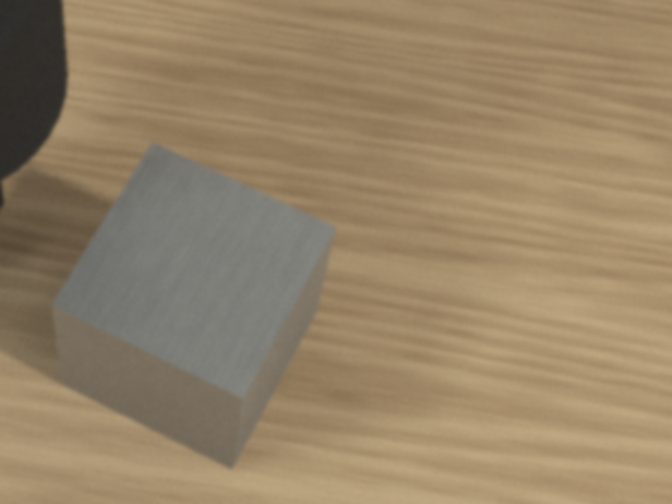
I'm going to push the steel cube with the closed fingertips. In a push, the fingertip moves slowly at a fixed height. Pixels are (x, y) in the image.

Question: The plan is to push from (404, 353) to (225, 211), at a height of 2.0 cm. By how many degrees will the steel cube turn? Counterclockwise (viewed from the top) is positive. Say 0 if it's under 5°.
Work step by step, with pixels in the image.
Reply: In the image, it goes mostly left.
The center of mass is at (192, 309). Projected to the push's height, it's at (192, 316).
The push's line passes above the center of mass.
Pushing left, above the center of mass, turns it counterclockwise.
Answer: 50
